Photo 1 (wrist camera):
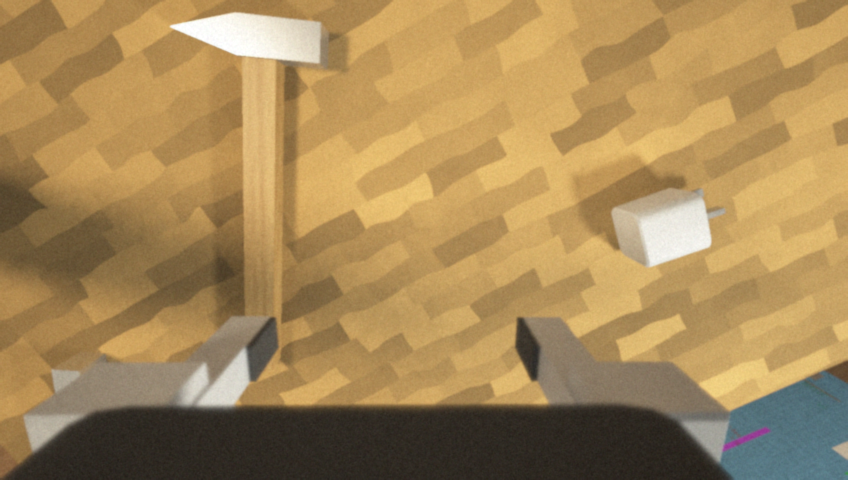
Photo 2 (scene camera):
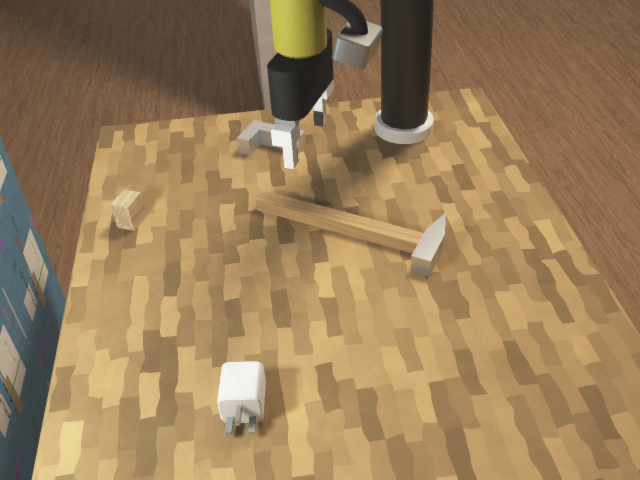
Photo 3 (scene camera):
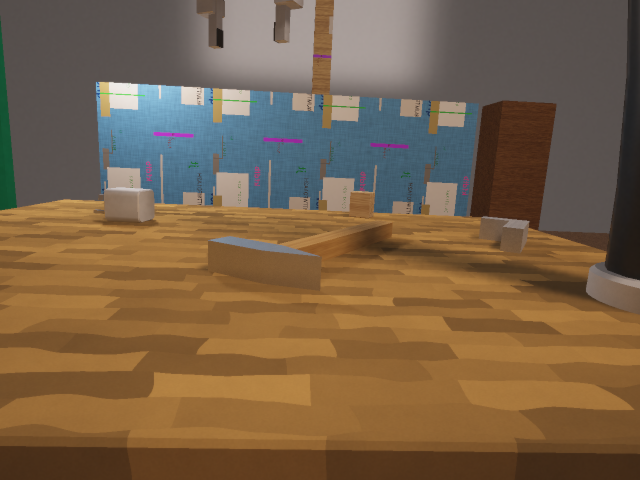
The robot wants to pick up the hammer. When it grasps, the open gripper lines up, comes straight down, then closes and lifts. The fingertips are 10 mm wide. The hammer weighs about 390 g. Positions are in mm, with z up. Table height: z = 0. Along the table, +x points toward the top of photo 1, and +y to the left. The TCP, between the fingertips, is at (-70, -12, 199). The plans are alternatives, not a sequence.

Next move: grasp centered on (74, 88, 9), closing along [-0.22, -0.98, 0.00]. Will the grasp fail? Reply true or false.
true

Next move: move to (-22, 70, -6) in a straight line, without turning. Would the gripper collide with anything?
Yes

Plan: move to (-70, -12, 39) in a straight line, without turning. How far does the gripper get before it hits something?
All the way
